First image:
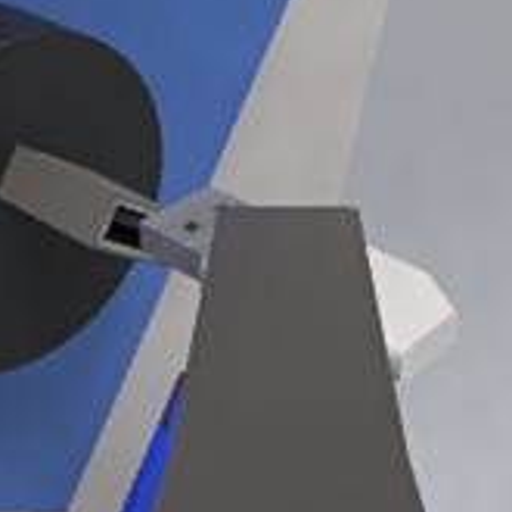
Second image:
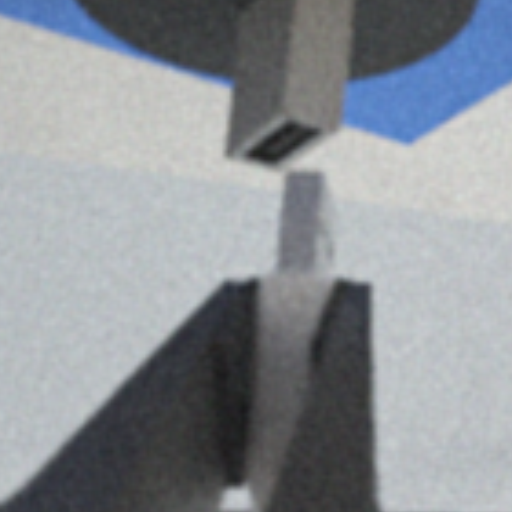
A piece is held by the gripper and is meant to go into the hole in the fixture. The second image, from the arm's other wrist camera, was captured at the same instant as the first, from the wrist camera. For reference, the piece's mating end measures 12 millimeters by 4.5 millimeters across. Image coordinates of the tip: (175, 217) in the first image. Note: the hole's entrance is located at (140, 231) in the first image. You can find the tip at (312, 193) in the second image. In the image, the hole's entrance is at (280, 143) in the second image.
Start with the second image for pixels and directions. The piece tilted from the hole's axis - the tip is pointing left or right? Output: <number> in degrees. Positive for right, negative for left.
0.2
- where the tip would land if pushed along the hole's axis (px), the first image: (145, 202)
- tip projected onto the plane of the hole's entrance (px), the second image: (316, 148)
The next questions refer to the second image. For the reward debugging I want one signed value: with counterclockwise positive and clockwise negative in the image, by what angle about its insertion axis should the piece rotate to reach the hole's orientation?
-37.4°
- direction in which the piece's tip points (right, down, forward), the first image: [-0.75, -0.35, 0.57]
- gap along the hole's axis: 5 mm
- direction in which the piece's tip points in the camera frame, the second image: [0.01, -0.95, 0.32]
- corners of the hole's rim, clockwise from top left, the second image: (237, 156), (288, 117), (327, 129), (274, 167)
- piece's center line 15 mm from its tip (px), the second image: (301, 321)
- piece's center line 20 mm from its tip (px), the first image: (295, 278)
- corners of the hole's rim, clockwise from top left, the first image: (116, 204), (176, 224), (161, 257), (101, 239)
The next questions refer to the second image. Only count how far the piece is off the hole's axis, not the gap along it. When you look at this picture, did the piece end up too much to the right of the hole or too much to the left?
right
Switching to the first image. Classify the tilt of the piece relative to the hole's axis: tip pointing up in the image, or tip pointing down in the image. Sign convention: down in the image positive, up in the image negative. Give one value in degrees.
-0.4
